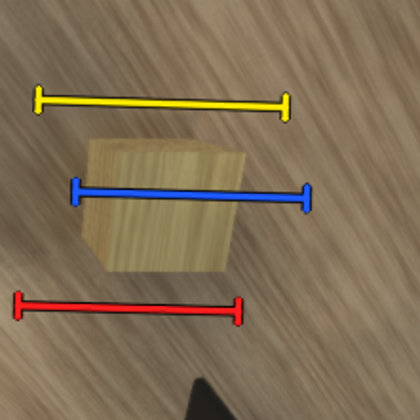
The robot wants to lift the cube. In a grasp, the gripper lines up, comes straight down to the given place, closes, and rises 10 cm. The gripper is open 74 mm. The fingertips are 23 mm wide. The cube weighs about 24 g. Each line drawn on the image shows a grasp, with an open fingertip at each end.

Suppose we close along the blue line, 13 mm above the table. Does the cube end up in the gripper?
Yes
